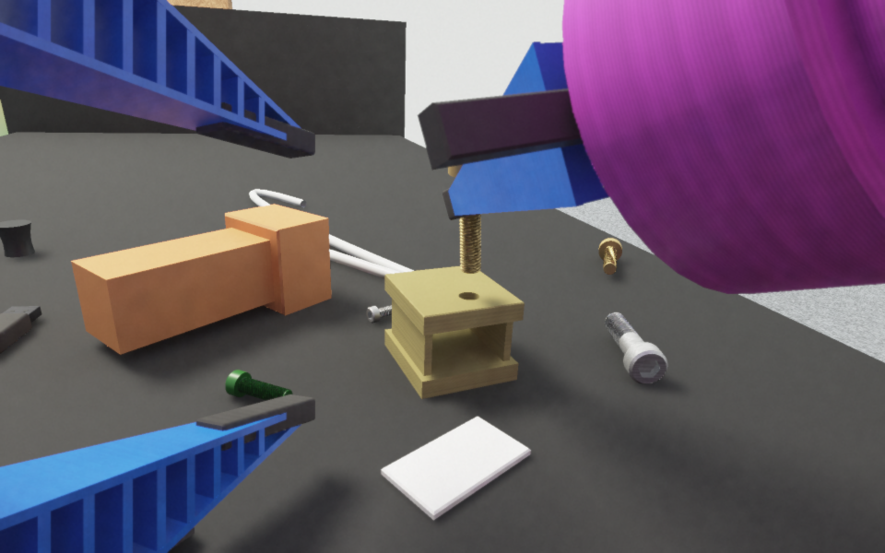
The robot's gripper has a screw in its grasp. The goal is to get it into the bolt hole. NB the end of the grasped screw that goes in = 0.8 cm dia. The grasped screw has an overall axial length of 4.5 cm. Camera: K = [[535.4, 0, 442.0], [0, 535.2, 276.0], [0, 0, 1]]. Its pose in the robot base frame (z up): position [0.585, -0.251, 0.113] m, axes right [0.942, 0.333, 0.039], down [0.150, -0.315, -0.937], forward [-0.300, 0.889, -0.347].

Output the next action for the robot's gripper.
Tilt the screw's rear end 3° right and 7° away from the camera, pivoting on its bottom. Shift the screw 0.9 mm away from the camera. Then guide it straight in.

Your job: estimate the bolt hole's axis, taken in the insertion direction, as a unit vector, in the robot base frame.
[0.00, 0.00, -1.00]

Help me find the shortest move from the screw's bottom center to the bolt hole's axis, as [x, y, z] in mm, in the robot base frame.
[-0.2, 0.9, 0.0]

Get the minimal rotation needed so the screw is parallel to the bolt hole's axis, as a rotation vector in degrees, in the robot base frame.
[-8, 1, 0]

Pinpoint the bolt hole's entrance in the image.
(469, 296)

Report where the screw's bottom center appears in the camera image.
(470, 269)

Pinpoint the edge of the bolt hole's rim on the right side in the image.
(479, 296)

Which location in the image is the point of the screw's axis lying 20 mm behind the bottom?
(470, 220)

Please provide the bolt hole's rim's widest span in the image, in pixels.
21 px

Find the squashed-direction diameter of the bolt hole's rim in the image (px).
8 px

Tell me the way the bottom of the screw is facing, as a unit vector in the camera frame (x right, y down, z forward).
[0.03, 0.89, 0.46]

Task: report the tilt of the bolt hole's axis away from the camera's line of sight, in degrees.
68°

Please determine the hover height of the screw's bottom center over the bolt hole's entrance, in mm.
11.3 mm

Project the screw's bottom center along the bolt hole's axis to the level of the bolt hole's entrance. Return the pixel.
(469, 296)
